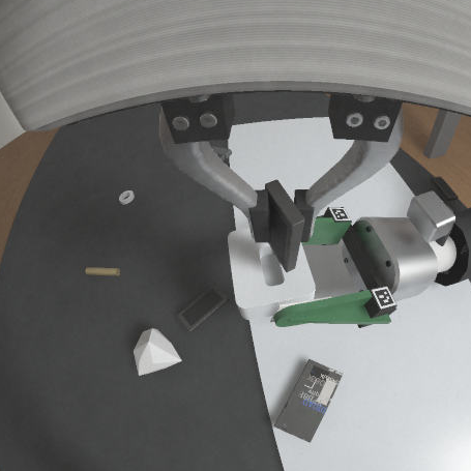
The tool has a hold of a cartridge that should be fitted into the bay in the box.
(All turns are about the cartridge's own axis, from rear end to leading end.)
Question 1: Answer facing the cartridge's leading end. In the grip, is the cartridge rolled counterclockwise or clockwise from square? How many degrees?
28° clockwise
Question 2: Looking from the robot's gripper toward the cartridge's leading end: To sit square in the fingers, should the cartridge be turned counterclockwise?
no
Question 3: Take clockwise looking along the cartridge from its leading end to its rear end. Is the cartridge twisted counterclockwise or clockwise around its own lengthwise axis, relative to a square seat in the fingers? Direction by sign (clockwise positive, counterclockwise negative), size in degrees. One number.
28
